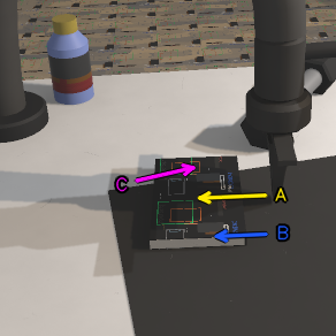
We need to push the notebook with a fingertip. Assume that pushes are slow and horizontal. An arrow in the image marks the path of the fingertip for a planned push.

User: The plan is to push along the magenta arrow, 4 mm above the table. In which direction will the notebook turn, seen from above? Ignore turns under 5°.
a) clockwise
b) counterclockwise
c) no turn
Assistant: a
